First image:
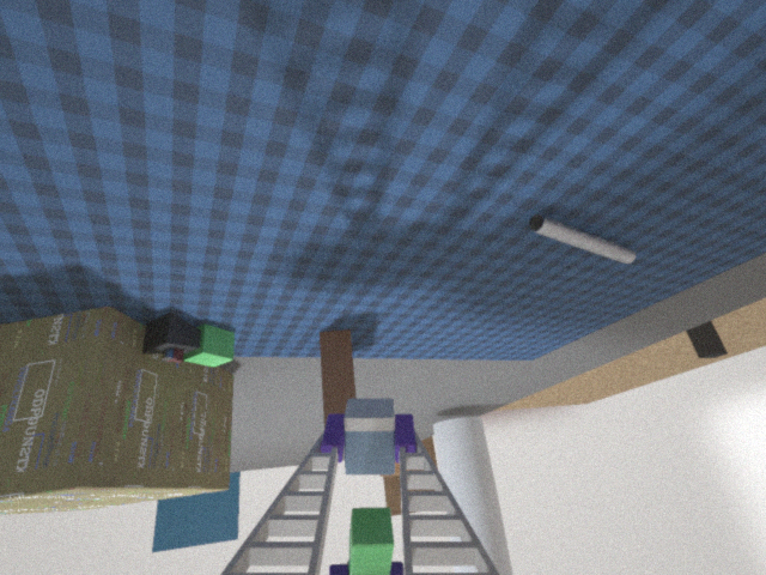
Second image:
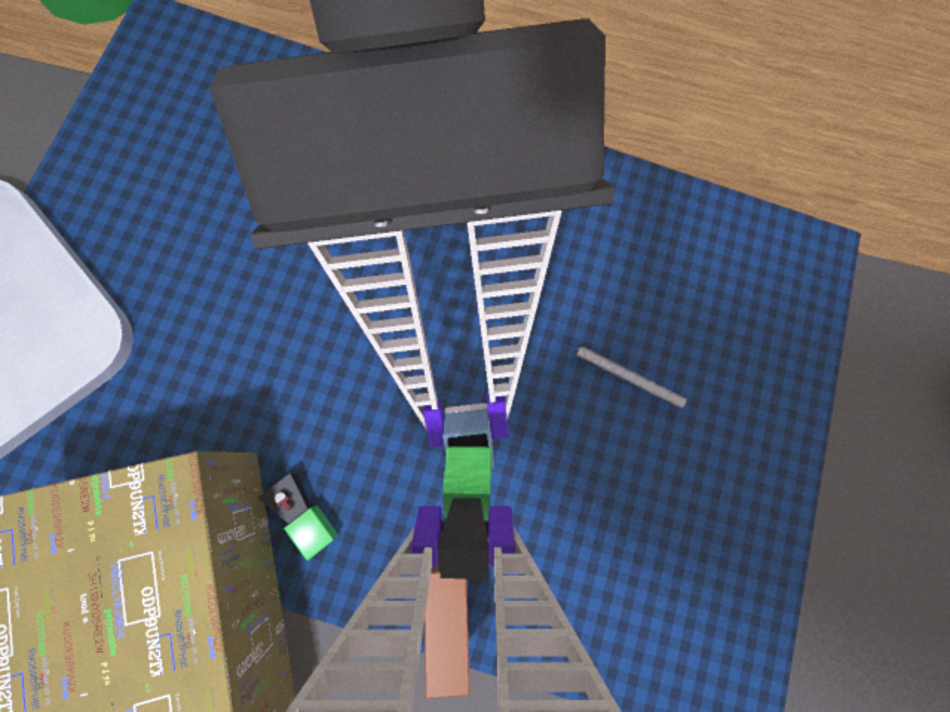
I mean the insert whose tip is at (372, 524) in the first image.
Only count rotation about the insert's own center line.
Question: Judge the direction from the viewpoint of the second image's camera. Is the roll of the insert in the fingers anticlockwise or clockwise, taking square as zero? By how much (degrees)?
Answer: 0 degrees
